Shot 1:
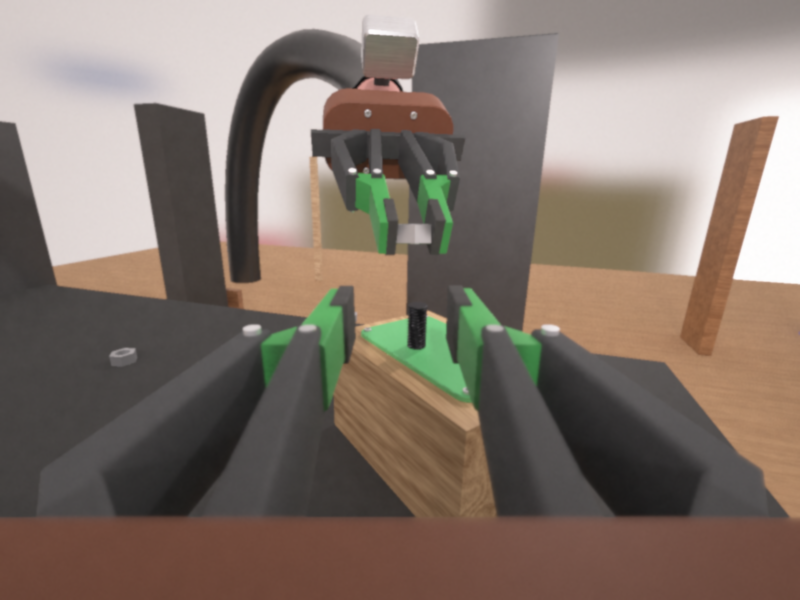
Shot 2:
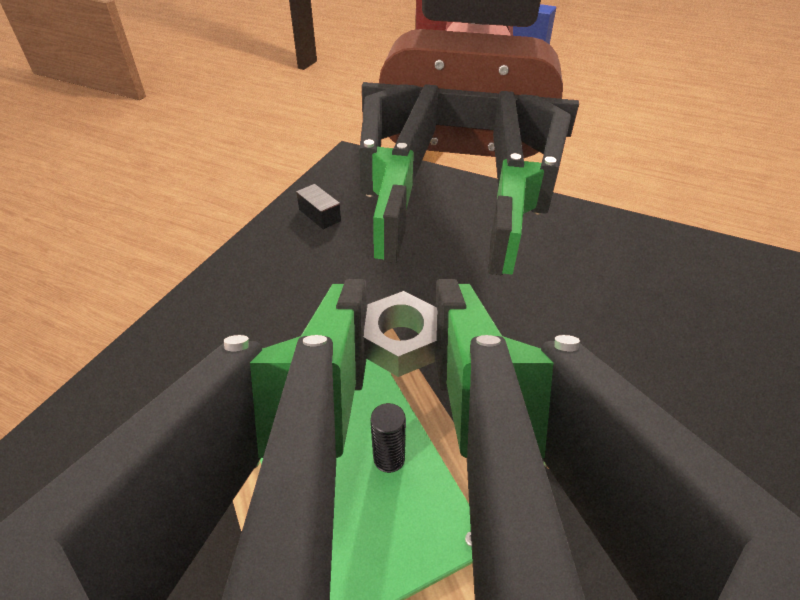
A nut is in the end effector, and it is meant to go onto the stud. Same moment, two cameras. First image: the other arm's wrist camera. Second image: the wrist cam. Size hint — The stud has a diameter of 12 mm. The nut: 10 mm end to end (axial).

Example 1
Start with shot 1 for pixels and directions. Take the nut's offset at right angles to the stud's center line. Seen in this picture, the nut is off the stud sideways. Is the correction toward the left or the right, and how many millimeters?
Toward the right, 4.3 mm
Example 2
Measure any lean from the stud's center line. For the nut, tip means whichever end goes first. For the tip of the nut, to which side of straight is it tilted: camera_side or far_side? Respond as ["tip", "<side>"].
["tip", "camera_side"]
